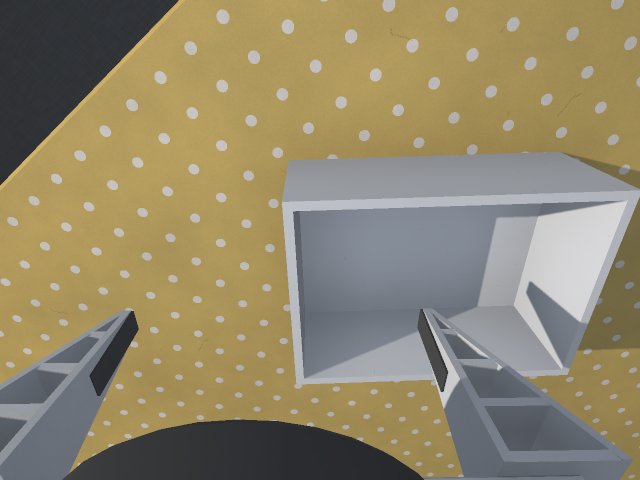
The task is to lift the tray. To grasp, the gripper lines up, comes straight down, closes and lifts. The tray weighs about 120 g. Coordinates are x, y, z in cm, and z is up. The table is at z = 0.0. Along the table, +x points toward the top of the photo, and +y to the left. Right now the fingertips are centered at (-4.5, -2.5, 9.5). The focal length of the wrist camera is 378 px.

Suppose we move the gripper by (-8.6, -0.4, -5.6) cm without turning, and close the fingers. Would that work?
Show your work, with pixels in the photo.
Open fingertips: (221, 374) and (380, 372)
Their height above the table: 3.9 cm
Way in: clear.
Between the pads: nothing. They close 0.5 cm to the side of it.
Answer: No

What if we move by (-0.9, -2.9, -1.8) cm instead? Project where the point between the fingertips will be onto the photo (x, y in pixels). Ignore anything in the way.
(363, 305)

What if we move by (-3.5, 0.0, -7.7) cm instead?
(292, 275)

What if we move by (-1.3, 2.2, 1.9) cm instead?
(195, 401)

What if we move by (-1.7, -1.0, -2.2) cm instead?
(310, 315)
